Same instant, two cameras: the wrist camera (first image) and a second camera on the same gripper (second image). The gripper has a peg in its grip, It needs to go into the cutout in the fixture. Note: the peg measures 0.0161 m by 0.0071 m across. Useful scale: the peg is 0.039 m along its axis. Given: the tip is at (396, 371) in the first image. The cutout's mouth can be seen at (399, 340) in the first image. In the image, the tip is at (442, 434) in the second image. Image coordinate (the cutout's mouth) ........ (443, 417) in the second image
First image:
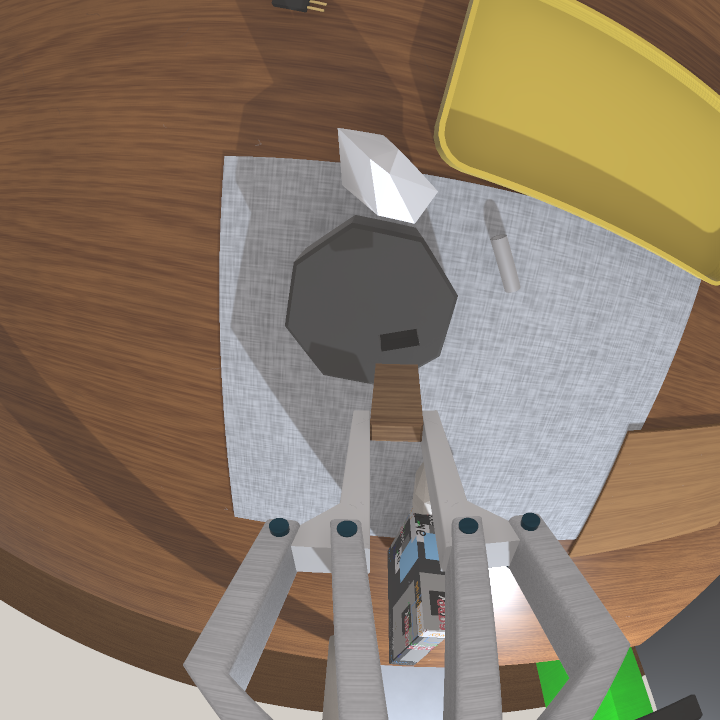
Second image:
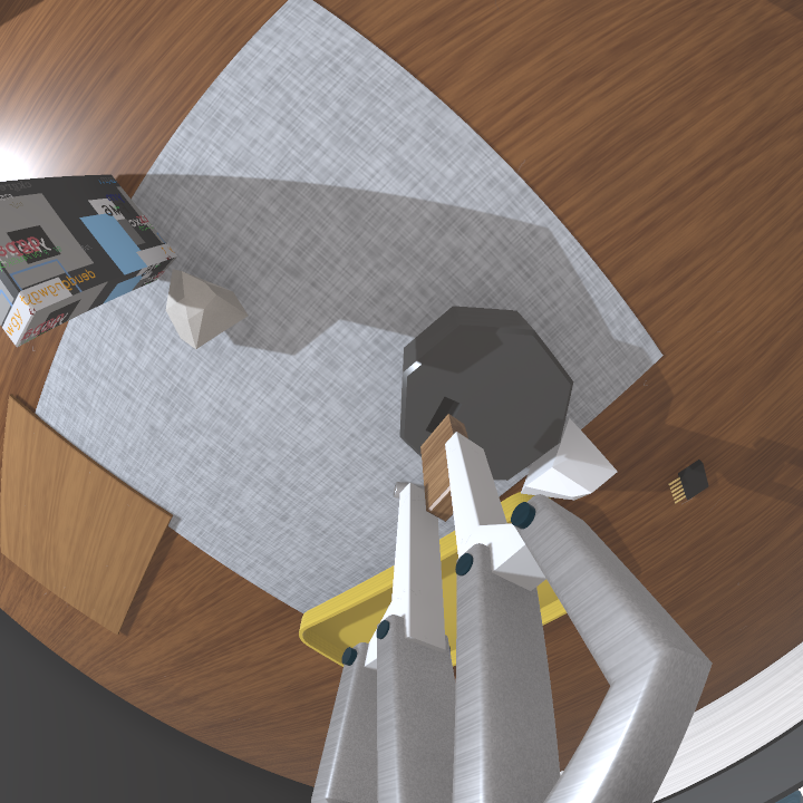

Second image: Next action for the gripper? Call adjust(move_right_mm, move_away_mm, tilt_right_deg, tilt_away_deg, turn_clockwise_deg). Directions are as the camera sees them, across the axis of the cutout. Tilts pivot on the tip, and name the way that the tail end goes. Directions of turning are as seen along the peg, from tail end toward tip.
adjust(1.5, 4.3, -1, 2, -11)
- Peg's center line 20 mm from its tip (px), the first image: (396, 399)
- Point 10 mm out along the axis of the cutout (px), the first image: (400, 350)
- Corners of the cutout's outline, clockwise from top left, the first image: (378, 335), (417, 328), (419, 345), (381, 351)
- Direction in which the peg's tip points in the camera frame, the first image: [0.07, -0.45, 0.89]
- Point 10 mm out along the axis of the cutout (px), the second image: (445, 429)
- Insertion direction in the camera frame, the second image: [0.01, -0.43, 0.90]
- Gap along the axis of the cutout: 20.6 mm
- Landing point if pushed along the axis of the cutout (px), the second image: (438, 408)
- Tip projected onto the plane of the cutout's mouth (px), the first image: (394, 348)

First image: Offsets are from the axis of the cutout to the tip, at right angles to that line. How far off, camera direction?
3.8 mm too far from the camera.
